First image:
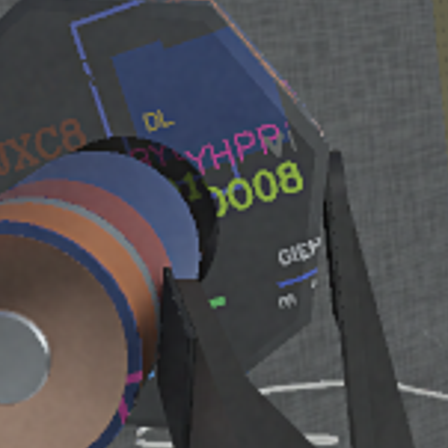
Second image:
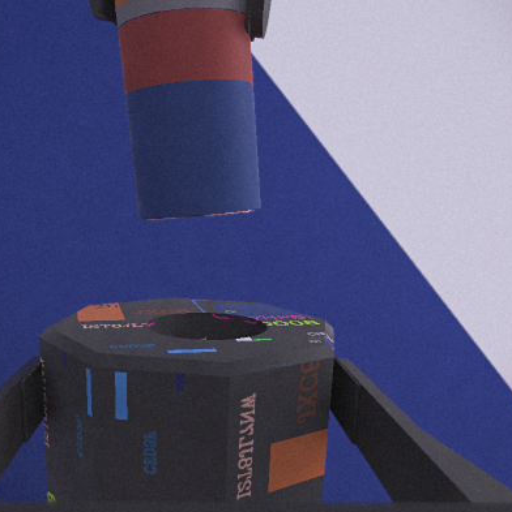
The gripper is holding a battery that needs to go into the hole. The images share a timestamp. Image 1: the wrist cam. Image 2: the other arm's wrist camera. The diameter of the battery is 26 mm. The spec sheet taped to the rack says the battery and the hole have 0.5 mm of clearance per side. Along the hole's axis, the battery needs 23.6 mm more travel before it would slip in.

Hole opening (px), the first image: (124, 230)
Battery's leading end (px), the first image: (98, 252)
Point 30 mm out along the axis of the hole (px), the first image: (112, 278)
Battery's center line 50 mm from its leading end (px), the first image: (5, 356)
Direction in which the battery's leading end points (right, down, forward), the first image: [0.21, -0.25, 0.95]
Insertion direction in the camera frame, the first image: [0.10, -0.26, 0.96]
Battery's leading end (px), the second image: (200, 214)
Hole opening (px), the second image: (206, 325)
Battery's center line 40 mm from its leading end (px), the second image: (181, 6)
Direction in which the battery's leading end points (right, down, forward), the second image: [0.08, 0.96, 0.27]
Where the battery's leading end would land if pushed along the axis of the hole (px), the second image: (198, 322)
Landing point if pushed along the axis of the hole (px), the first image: (109, 217)
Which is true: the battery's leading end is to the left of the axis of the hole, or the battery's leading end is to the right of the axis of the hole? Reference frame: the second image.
Left
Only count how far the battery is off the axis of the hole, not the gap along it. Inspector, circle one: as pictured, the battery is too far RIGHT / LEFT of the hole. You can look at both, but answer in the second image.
Left
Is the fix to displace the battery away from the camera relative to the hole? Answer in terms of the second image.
No
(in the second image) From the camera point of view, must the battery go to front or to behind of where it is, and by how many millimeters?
To front, 2.1 mm
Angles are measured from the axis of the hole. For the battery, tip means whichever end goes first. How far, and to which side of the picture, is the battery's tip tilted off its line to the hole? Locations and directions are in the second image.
6° to the right
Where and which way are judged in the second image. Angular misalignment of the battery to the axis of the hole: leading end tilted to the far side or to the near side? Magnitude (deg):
Near side, 1°
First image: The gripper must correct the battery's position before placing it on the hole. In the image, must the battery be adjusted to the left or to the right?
To the right
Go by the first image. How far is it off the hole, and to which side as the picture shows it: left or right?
2.2 mm to the left
